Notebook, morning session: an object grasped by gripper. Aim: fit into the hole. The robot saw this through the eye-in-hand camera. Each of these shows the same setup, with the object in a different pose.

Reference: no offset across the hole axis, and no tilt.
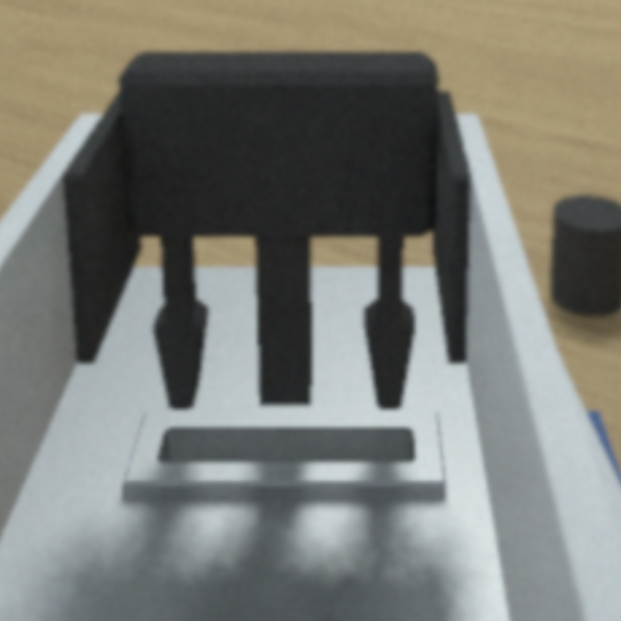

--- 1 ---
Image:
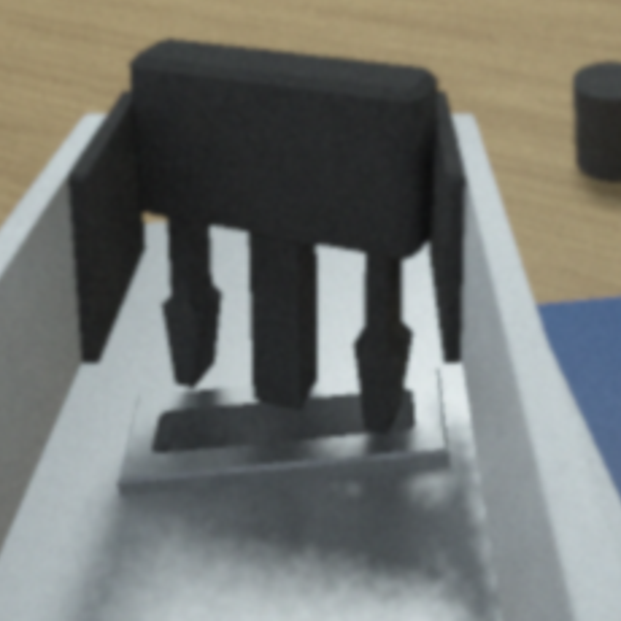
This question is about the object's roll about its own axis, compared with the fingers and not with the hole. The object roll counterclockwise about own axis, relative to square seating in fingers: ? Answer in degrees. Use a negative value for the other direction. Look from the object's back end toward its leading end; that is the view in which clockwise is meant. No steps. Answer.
-20
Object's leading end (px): (286, 393)
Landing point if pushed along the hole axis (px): (287, 402)

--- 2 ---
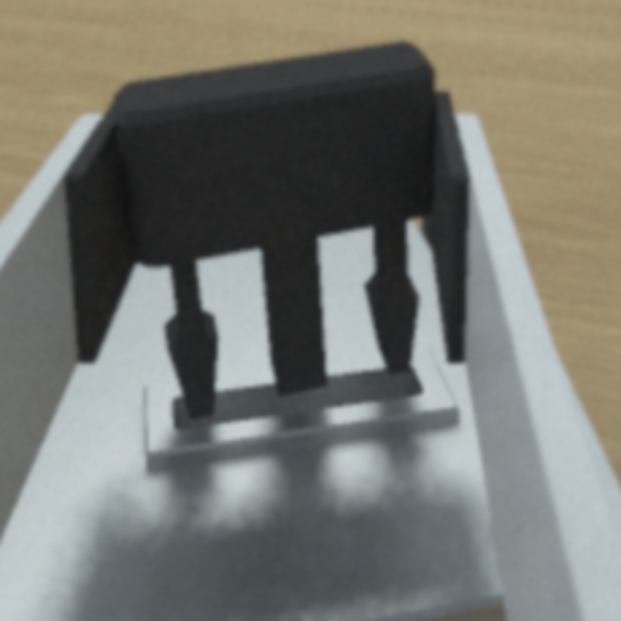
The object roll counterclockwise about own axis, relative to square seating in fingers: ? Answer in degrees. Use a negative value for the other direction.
15
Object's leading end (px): (298, 377)
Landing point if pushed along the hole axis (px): (299, 395)

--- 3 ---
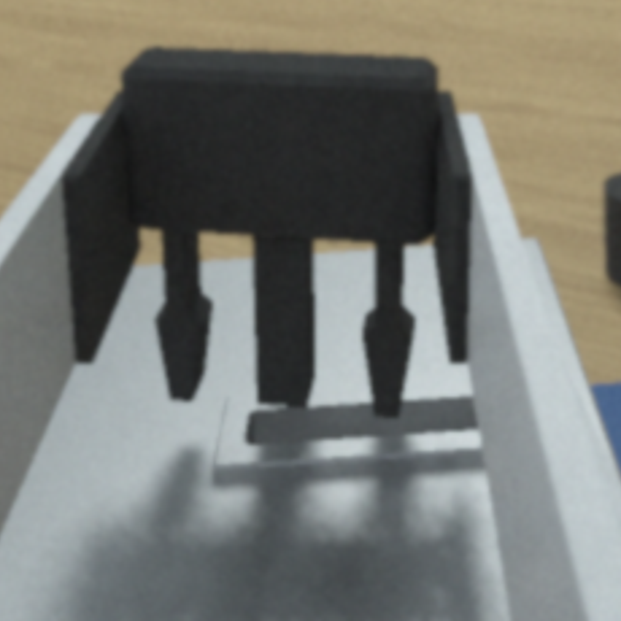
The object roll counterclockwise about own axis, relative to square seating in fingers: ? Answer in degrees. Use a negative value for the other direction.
-7
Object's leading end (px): (286, 393)
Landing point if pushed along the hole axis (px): (290, 425)

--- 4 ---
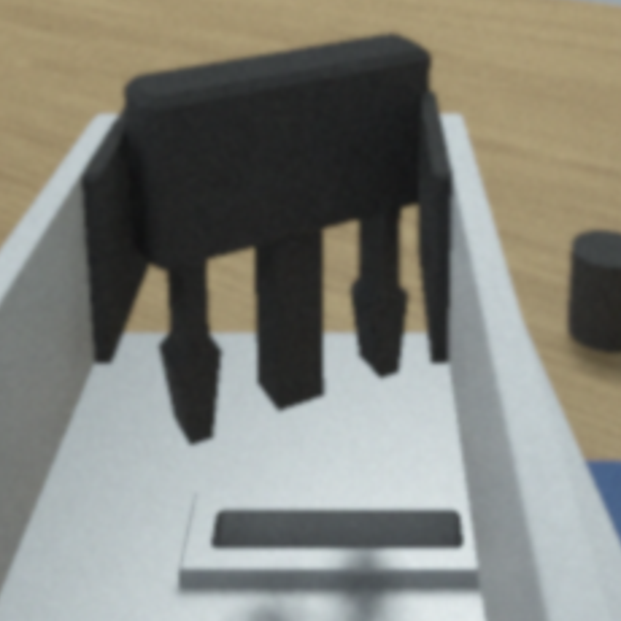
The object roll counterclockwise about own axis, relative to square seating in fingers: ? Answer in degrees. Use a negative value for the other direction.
29
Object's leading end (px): (290, 393)
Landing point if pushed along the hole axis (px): (293, 527)

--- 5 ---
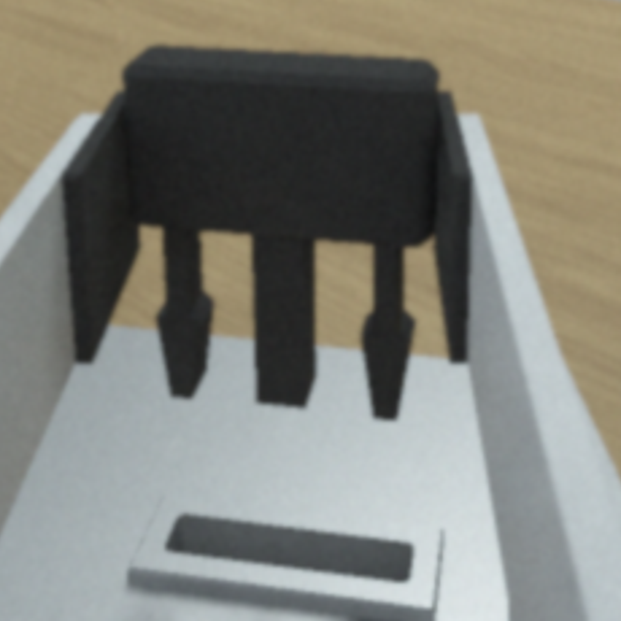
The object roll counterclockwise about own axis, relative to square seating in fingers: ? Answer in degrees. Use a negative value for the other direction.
-9
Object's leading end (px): (286, 393)
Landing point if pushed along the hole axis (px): (289, 546)

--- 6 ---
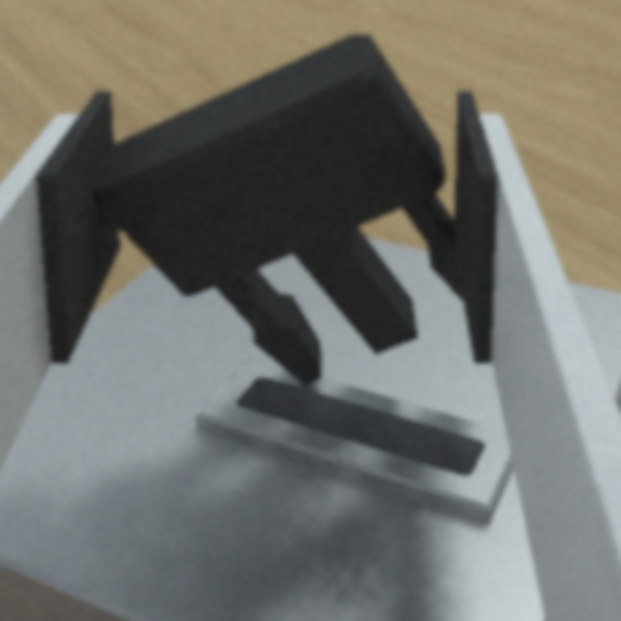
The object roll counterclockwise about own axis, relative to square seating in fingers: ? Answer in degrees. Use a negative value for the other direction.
5
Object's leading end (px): (396, 329)
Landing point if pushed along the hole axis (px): (396, 378)

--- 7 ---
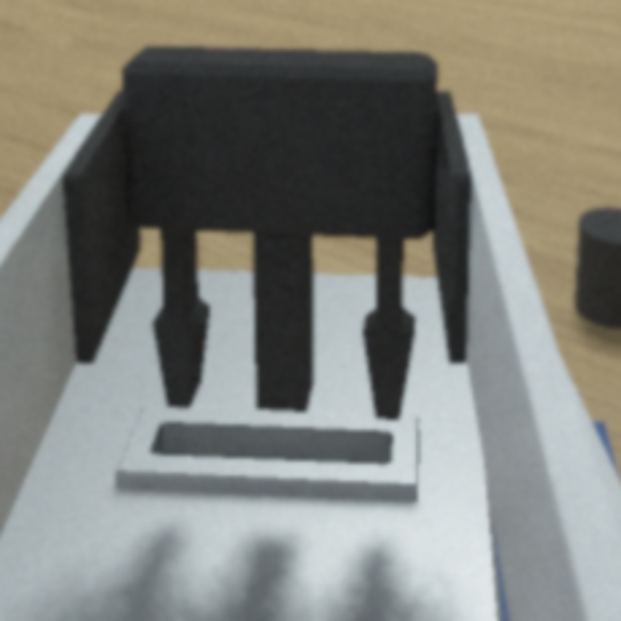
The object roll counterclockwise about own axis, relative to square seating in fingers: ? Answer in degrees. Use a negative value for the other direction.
-5
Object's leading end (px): (285, 398)
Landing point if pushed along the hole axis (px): (287, 487)
